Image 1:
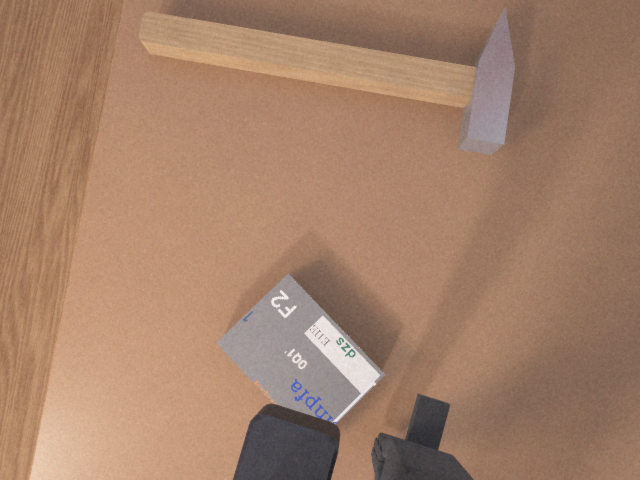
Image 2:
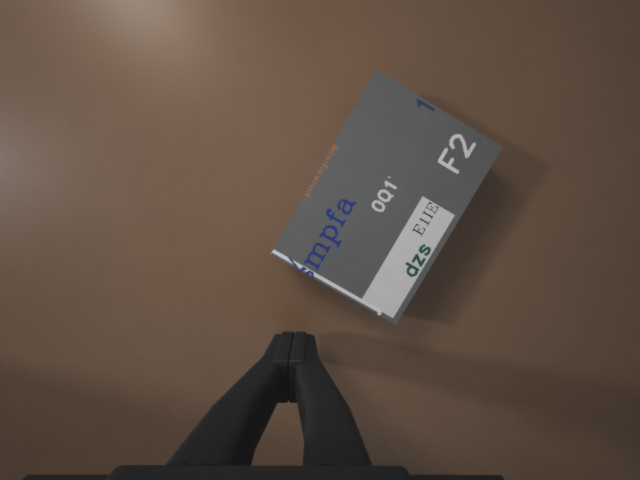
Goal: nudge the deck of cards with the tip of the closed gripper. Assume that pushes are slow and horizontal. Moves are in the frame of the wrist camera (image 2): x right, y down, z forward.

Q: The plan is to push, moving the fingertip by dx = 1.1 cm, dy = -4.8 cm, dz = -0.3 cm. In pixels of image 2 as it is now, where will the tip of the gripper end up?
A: (315, 253)

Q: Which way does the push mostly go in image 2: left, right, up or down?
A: up

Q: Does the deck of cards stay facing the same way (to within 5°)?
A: No.

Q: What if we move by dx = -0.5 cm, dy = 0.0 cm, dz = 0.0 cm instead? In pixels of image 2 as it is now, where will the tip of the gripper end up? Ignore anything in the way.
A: (283, 348)

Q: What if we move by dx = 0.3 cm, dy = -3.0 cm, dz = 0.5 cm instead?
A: (300, 286)
